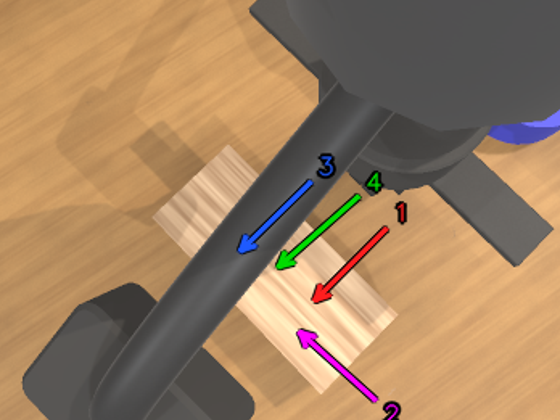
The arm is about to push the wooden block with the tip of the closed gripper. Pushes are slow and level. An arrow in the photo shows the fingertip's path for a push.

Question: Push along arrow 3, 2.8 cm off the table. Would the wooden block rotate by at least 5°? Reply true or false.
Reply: true
